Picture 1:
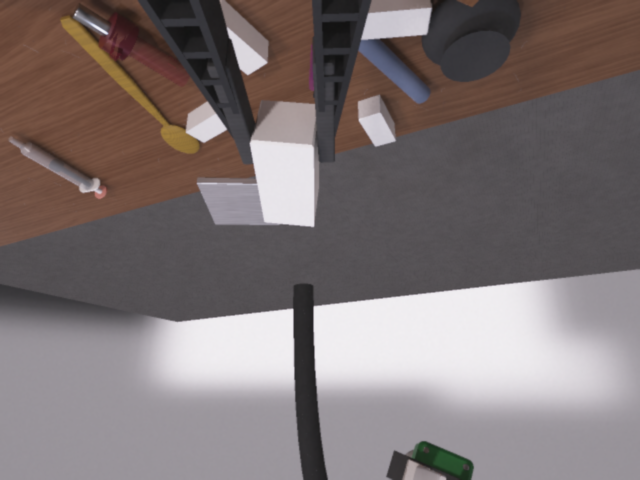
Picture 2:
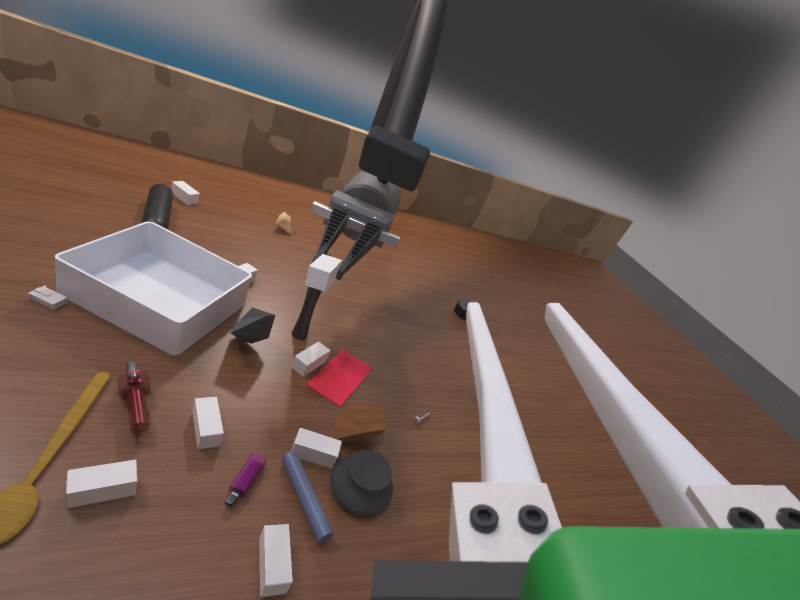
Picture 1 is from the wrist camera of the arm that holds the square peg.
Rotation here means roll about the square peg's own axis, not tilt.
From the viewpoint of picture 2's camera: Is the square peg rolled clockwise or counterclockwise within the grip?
counterclockwise

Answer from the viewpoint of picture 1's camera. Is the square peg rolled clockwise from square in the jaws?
yes
